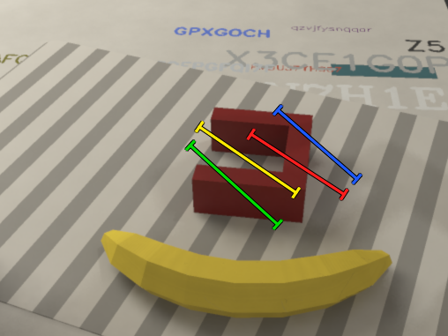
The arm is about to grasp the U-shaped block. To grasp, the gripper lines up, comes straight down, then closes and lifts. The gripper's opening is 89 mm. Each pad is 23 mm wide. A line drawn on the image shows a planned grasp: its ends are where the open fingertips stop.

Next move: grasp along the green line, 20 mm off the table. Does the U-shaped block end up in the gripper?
Yes
